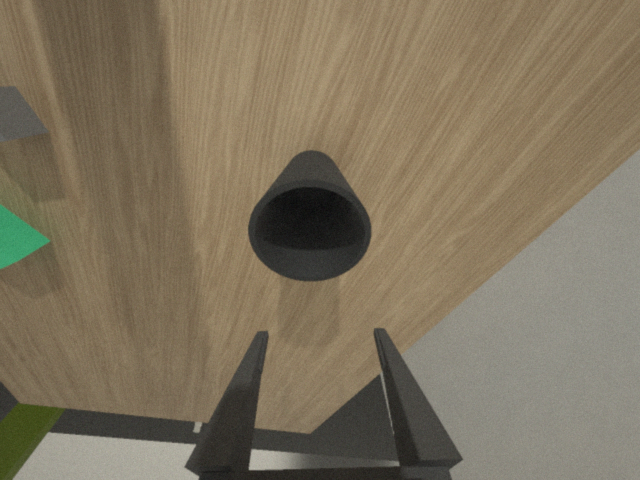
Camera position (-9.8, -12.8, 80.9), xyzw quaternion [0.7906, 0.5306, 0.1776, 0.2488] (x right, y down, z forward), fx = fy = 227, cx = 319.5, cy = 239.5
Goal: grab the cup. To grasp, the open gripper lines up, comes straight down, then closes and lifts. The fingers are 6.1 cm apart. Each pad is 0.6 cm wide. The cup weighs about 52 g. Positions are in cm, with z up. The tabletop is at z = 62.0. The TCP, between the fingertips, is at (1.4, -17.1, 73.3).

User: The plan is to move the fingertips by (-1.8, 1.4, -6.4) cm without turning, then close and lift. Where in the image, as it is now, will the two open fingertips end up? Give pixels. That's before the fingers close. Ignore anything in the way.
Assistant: (287, 238) and (368, 236)

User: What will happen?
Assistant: A finger hits the cup on the way in.

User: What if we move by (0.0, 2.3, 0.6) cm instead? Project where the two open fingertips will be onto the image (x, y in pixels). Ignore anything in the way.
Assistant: (304, 334) and (417, 331)
